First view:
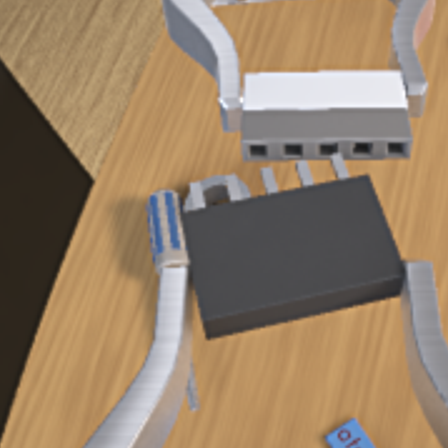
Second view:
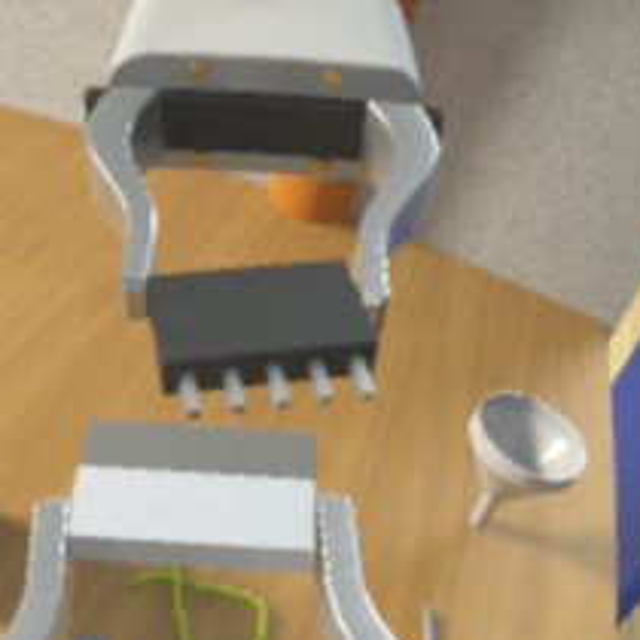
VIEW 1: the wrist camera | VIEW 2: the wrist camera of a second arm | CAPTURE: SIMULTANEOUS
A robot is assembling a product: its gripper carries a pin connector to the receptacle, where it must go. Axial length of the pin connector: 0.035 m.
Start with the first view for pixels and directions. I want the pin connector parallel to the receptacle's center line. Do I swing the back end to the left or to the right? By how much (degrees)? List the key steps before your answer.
Leading end at (265, 171)
30 mm back along its center line: (299, 284)
If it were straight, that would be at (264, 284)
The difference has a component of 34.4 px to the right
At about 5.04 px/mm, that's 34.4 / 5.04 = 6.8 mm
Its back end leans asin(6.8 / 30) = 13° that way, so its leading end points to the left
Answer: 13° left
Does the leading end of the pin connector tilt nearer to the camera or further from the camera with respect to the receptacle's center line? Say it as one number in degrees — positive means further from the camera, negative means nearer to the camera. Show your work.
If it were straight, the pin connector would be seen about 48° from end-on
It's seen about 52° from end-on
Its back end leans 52 - 48 = 4° further from the camera, so its leading end points nearer to the camera
Answer: -4
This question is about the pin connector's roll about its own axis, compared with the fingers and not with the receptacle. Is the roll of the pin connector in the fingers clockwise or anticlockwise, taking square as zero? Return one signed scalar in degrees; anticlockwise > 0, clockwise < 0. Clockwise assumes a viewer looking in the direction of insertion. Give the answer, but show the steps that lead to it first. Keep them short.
Across its leading end, its midline runs from (189, 186) to (340, 156)
Square in the fingers, that would run from (189, 187) to (340, 156)
So it's rolled about 0°
Answer: 0
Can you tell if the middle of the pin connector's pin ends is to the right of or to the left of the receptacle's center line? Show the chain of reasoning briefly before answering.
Leading end at (265, 171), receptacle at (327, 150)
Gap along the axis ≈ 7.3 mm
Pushed straight in, it lands at (266, 147)
Its miss has a component of 60.8 px to the left
Scale that way ≈ 4.37 px/mm
Offset = 60.8 / 4.37 = 13.9 mm
Answer: Left
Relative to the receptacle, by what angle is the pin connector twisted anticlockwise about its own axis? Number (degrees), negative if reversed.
0
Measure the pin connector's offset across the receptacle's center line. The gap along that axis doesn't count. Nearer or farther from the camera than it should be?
nearer
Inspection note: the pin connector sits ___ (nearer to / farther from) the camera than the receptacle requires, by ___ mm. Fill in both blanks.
Nearer to, 1.5 mm
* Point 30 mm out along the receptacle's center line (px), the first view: (333, 257)
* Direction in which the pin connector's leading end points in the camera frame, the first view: [-0.25, -0.85, 0.47]
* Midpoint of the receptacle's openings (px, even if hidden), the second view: (201, 436)
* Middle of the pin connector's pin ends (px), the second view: (282, 404)
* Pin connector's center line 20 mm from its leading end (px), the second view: (260, 331)
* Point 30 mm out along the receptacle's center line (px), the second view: (213, 318)
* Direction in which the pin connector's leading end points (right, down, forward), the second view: [0.16, 0.79, -0.59]
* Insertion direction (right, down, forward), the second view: [-0.06, 0.83, -0.56]
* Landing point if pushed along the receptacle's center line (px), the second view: (281, 436)
